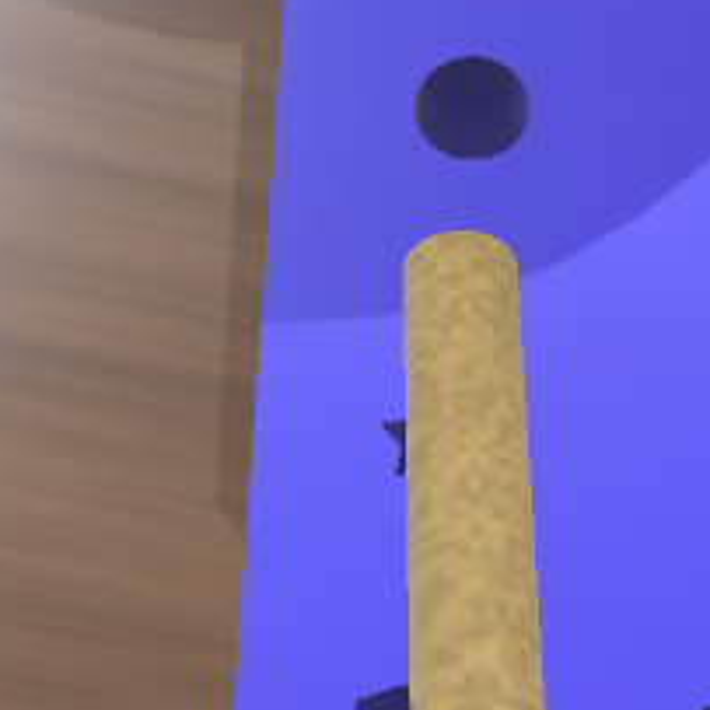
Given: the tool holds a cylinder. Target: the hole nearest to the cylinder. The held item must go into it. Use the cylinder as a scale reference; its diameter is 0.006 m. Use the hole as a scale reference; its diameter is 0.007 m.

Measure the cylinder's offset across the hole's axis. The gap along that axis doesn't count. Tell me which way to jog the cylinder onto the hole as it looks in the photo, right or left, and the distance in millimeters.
Right, 0.9 millimeters
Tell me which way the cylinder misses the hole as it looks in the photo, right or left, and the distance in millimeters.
Left, 0.9 millimeters
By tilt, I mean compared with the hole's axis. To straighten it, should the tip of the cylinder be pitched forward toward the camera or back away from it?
The tip should be pitched back away from the camera.
